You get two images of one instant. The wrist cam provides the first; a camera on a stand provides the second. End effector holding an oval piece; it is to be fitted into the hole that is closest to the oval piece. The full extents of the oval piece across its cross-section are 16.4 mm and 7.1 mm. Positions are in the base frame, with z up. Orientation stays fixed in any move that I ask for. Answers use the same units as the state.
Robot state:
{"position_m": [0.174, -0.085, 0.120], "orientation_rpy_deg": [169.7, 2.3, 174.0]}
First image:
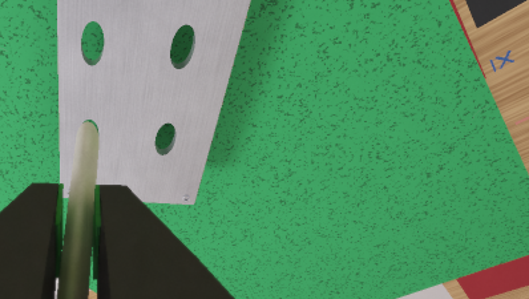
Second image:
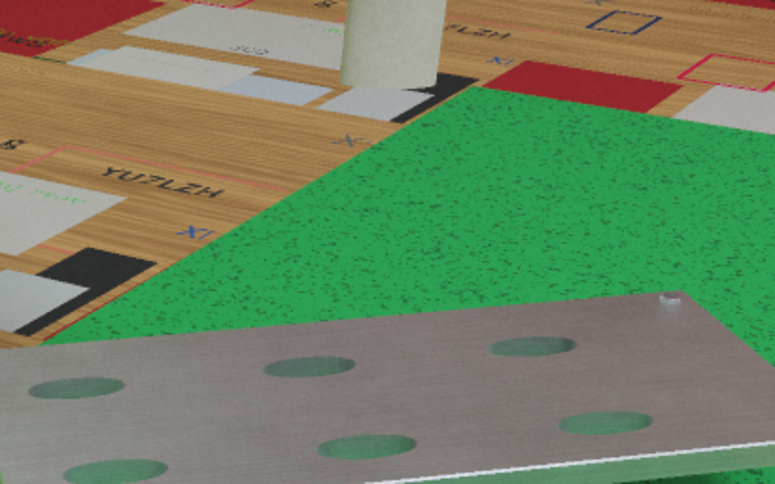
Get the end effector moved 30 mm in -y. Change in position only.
[0.000, -0.030, 0.000]
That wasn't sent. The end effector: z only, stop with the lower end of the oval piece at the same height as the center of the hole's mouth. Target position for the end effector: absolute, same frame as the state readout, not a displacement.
[0.174, -0.085, 0.055]
